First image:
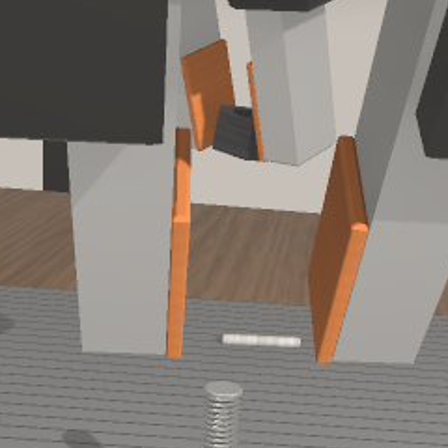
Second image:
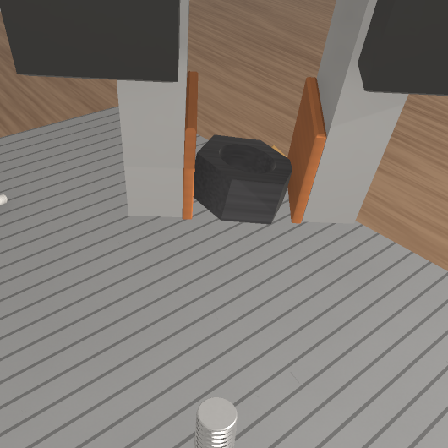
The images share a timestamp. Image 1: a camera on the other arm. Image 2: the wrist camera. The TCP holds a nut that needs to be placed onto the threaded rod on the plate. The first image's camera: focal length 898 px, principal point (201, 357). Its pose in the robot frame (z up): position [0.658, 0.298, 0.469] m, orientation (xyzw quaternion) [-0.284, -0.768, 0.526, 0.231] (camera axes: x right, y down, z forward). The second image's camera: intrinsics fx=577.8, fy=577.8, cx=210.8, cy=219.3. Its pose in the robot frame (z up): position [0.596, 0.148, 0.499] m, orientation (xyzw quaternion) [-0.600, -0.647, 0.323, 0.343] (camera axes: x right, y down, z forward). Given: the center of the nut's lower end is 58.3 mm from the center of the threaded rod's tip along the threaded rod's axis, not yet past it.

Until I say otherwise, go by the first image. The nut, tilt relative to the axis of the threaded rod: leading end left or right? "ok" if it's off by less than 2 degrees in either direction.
Left

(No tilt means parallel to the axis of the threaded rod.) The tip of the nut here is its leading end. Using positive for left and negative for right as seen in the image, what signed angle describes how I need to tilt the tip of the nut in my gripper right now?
-7.1°

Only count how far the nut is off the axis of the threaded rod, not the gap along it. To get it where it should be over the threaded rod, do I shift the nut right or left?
left

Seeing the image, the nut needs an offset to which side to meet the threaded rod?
The left

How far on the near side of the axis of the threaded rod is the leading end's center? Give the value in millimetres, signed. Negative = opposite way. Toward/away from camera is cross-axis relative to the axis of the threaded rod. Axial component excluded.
-2.0

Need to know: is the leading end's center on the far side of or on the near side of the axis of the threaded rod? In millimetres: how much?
Far side, 2.0 mm

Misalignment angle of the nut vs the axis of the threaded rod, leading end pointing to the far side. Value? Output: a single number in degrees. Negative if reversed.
+5.8

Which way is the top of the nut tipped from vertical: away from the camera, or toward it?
toward
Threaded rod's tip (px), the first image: (223, 387)
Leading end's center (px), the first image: (247, 151)
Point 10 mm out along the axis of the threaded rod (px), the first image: (226, 350)
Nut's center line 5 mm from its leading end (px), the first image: (251, 130)
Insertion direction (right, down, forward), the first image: [-0.06, 0.94, 0.34]
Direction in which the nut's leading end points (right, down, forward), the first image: [-0.17, 0.88, 0.43]
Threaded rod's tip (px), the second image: (217, 412)
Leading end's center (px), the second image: (236, 198)
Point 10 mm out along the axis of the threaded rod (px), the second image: (219, 384)
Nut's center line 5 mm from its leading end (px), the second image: (242, 175)
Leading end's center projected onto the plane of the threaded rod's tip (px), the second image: (216, 403)
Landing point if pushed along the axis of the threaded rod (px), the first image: (230, 385)

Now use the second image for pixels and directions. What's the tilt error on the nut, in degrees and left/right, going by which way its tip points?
9.1° left

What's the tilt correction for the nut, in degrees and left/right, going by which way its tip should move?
9.1° right
